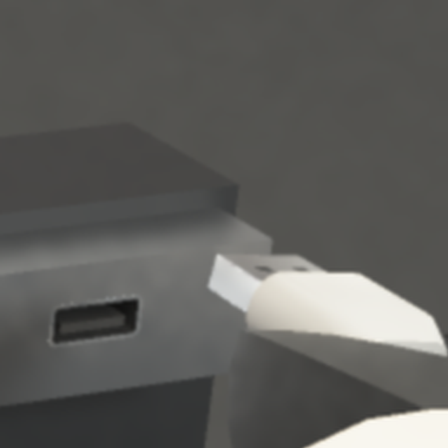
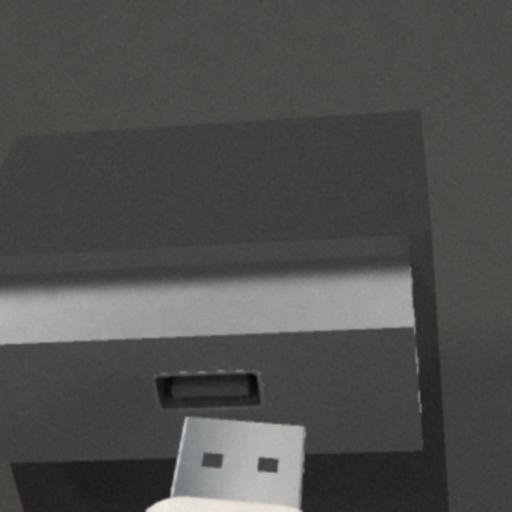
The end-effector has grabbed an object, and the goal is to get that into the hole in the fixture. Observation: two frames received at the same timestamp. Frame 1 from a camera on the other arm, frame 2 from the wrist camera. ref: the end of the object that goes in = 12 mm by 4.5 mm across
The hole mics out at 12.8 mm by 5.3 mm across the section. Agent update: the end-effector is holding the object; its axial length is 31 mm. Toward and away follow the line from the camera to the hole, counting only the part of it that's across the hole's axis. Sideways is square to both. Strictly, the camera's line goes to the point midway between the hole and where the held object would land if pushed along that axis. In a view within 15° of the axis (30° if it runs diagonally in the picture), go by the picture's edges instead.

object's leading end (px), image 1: [253, 271]
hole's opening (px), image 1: [95, 321]
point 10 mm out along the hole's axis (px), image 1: [130, 347]
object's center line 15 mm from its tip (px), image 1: [320, 314]
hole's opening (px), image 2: [208, 391]
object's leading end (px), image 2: [245, 436]
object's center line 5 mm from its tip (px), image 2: [240, 474]
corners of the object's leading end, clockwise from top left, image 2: [185, 414], [306, 424], [303, 458], [185, 448]
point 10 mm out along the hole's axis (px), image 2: [197, 450]
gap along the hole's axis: 23 mm
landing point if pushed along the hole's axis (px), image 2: [263, 295]
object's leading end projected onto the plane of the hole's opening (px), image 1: [163, 215]

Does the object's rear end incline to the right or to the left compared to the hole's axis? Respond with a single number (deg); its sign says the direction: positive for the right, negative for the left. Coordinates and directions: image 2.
0

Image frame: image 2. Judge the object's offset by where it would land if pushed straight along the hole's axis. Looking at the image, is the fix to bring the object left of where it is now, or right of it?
The fix is to bring it left.

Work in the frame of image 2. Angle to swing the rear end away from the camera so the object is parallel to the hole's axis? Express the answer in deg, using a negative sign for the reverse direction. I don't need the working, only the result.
0

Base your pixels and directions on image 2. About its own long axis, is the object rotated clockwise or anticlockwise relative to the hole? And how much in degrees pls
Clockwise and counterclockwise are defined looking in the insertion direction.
9° clockwise

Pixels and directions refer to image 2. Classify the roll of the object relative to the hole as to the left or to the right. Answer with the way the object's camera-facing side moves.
right

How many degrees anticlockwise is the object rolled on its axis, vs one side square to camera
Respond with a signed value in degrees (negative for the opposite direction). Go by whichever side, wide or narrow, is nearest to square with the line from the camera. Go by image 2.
4

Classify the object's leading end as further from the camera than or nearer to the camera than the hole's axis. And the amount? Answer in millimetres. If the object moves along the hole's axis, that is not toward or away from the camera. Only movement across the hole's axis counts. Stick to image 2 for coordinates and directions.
16 mm nearer

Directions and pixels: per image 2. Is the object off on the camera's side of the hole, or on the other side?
the camera's side

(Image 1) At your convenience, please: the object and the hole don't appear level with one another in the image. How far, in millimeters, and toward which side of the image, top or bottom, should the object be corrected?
Toward the bottom, 16 mm

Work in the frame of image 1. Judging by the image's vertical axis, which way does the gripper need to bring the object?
Down
